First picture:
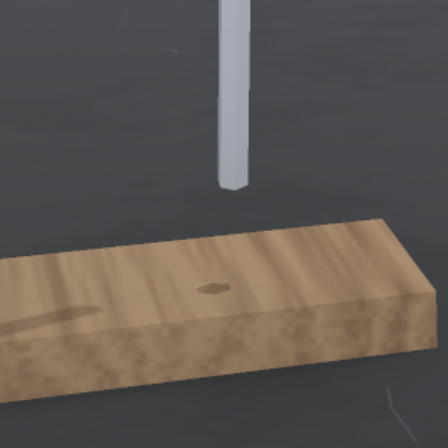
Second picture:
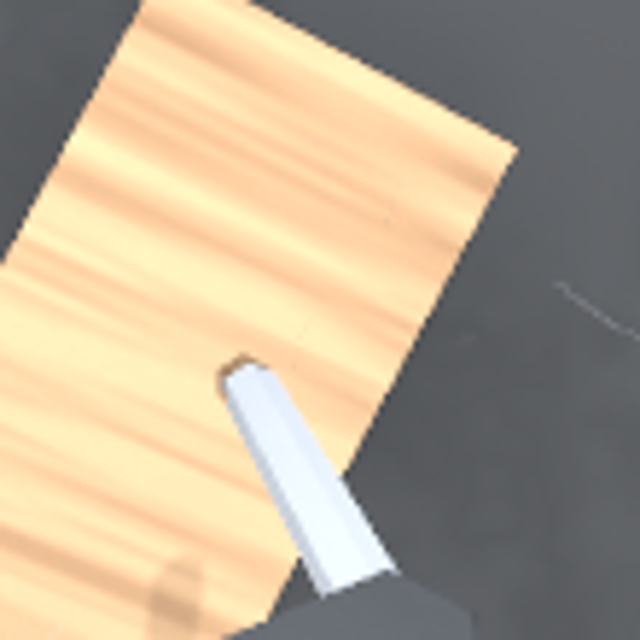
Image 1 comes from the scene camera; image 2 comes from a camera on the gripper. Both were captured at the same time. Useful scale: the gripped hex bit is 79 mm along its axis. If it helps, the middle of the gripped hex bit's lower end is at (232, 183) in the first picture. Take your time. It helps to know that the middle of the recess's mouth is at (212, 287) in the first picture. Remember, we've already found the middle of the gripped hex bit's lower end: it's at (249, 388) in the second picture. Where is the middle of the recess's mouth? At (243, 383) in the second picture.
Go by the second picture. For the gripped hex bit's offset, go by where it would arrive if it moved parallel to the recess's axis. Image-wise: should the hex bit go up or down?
Down

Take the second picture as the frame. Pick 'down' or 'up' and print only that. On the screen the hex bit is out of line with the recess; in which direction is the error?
up

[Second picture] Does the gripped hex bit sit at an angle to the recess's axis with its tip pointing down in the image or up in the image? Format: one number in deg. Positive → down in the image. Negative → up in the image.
-6.0

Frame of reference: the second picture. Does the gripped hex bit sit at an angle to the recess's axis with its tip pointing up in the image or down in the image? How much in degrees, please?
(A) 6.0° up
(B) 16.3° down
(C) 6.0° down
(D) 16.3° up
A
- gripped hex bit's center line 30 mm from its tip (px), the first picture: (234, 22)
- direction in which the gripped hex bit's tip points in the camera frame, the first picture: [-0.08, 0.91, 0.41]
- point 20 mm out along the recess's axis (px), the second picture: (238, 442)
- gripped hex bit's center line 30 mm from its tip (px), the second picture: (330, 533)
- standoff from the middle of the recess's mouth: 17.5 mm
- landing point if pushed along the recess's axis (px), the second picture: (253, 343)
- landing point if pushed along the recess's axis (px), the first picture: (236, 282)

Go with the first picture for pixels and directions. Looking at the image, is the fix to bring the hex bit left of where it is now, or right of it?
The fix is to bring it left.

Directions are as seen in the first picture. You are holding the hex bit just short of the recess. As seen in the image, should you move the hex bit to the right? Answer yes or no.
No

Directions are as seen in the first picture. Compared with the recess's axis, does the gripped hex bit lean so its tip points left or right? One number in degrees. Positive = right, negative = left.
-2.4
